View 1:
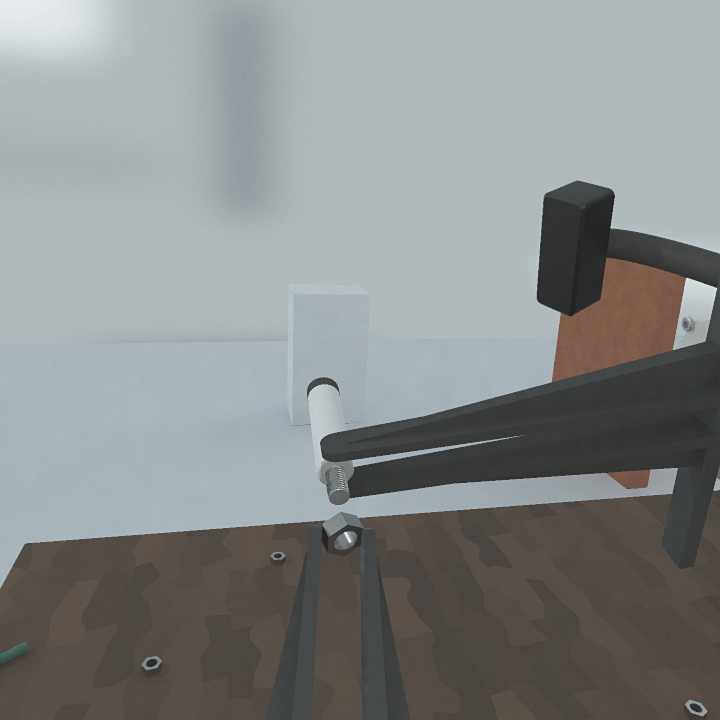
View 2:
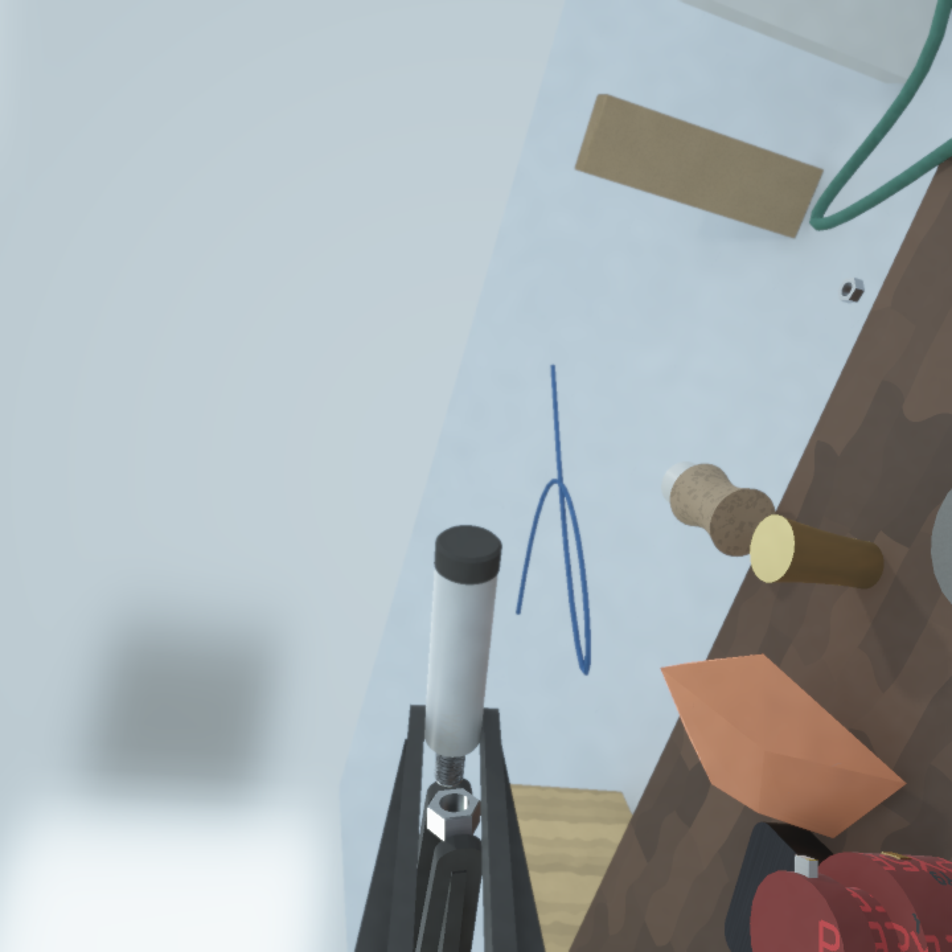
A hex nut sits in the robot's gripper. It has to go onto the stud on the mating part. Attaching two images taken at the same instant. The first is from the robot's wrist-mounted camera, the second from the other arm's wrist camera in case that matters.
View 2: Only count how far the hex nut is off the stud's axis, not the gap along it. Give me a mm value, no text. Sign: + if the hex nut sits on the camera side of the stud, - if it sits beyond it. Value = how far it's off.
-1.4

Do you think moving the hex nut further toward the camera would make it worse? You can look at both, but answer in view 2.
No

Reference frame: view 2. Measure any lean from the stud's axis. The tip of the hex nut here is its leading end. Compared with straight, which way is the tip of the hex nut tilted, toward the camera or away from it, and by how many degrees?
Away from the camera, 15°

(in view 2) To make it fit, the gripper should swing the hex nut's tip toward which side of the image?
Right

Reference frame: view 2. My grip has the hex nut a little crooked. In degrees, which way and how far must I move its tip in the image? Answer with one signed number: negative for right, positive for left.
-4°

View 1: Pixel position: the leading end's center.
(338, 526)

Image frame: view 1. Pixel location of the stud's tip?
(339, 497)

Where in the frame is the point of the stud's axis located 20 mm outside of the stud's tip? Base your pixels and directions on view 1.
(347, 553)

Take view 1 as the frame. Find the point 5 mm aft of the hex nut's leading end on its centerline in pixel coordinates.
(345, 540)

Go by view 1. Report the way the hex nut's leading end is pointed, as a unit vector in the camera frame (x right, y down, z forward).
[-0.40, -0.48, 0.79]

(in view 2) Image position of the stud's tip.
(448, 775)

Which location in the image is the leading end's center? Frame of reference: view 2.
(454, 802)

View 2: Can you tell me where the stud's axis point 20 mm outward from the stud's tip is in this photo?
(443, 843)

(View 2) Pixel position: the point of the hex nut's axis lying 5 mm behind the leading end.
(454, 824)

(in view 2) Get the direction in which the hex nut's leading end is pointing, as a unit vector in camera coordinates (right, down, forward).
[0.01, -0.97, -0.23]

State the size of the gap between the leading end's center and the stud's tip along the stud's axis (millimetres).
9.2

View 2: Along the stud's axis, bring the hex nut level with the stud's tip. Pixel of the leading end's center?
(457, 771)

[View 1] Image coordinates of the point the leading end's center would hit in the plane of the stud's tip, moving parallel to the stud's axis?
(335, 502)

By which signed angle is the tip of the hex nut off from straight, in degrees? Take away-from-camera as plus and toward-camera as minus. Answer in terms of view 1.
-3°

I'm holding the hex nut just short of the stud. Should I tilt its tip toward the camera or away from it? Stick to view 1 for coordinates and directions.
Away from the camera.

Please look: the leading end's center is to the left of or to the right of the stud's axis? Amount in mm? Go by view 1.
1.3 mm left
